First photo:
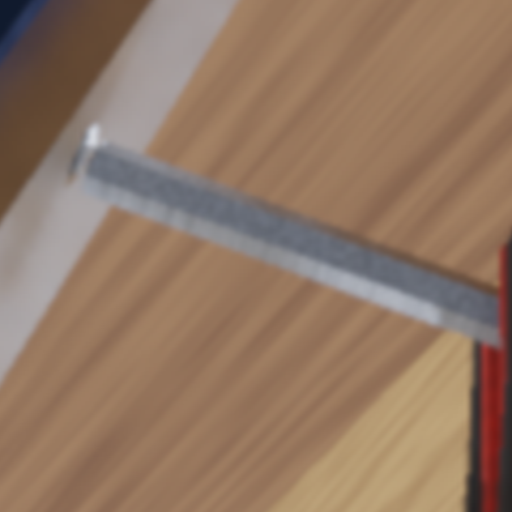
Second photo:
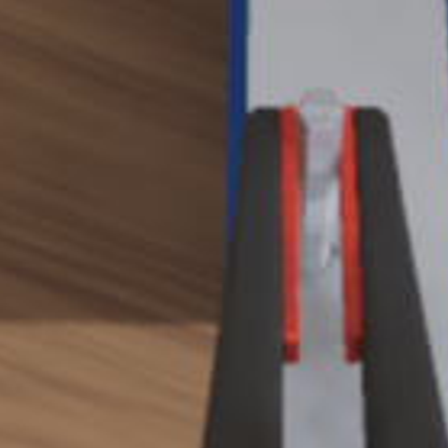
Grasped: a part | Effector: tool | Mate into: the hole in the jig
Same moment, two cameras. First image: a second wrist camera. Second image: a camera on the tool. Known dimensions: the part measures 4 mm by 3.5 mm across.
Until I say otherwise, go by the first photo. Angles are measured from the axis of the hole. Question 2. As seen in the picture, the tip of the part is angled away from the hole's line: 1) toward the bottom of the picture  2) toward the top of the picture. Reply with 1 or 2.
1
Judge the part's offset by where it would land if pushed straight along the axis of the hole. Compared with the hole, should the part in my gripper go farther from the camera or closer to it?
It should go farther from the camera.
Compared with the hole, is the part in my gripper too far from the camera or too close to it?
It's too close to the camera.
